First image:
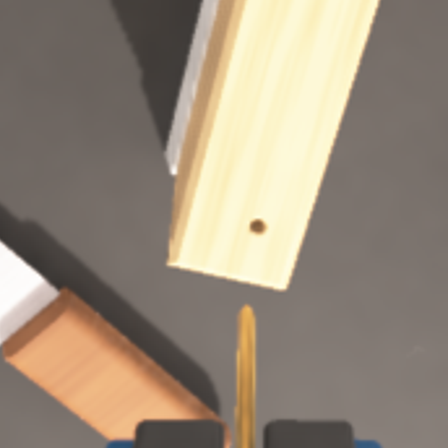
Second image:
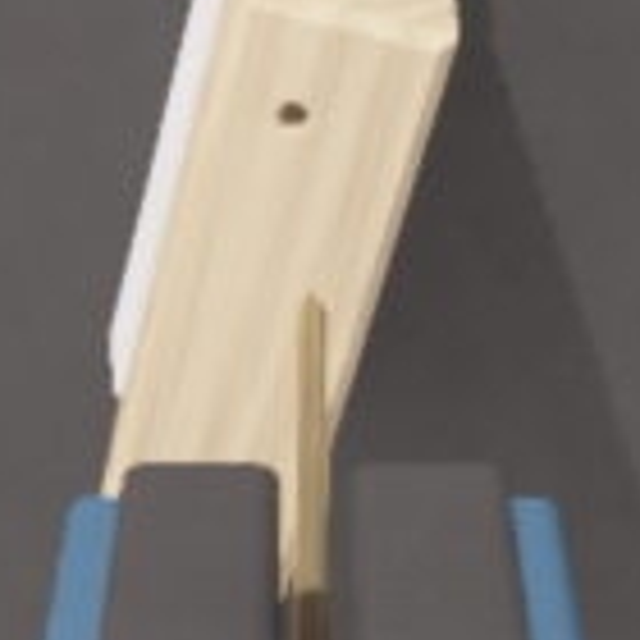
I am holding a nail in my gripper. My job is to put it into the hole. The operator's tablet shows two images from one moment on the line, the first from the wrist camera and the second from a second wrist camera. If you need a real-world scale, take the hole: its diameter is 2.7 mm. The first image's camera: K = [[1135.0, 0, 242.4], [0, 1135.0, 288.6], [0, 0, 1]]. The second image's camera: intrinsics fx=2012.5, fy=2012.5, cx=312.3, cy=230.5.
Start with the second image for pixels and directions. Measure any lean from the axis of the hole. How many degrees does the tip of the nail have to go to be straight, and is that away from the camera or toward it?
2°, away from the camera
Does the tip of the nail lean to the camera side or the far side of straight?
It leans to the camera side, by 2°.
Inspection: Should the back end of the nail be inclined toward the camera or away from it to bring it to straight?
The back end should be inclined 2° toward the camera.
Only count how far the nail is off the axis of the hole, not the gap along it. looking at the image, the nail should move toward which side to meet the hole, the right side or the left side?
the left side
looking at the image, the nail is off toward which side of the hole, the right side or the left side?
the right side
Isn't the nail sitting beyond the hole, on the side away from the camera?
Yes
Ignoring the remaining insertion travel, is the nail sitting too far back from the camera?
Yes.
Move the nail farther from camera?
No
